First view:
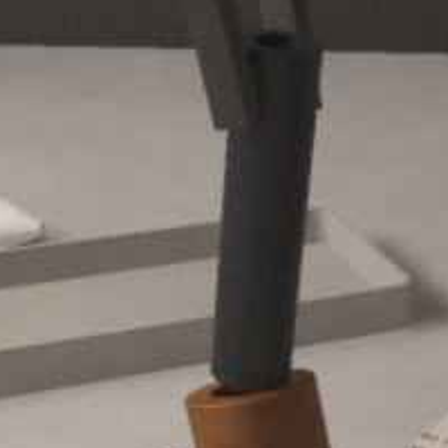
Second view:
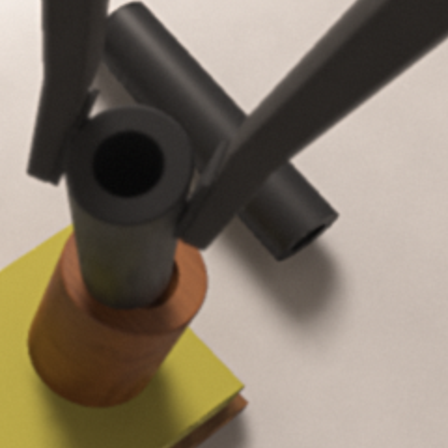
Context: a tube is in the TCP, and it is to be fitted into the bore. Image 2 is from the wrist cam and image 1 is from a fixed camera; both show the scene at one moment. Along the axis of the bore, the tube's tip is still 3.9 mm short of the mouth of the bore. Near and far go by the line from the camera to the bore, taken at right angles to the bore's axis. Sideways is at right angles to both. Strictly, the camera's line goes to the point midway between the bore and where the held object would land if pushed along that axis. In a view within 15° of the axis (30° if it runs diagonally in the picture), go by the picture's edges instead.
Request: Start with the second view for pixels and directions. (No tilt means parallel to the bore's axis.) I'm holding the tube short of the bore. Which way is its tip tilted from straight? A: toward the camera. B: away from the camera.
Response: B
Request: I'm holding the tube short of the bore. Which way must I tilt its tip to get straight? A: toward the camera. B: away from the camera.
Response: A
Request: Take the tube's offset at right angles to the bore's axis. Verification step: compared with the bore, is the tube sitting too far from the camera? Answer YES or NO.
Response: NO
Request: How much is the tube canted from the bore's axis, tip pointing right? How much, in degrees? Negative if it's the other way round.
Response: +5
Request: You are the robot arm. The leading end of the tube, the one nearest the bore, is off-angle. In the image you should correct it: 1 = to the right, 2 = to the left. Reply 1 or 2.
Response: 2
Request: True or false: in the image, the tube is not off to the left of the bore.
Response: False
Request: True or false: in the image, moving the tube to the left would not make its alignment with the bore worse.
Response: False
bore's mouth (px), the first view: (250, 386)
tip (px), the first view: (250, 372)
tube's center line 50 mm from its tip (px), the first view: (267, 178)
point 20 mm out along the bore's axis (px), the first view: (232, 306)
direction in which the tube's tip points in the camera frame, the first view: [-0.15, 0.86, 0.49]
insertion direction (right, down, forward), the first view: [0.17, 0.95, 0.26]
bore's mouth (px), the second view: (134, 270)
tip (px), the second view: (125, 266)
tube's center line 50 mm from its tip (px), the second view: (126, 212)
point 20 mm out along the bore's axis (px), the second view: (160, 223)
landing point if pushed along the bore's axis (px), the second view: (120, 275)
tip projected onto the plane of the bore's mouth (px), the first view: (254, 388)
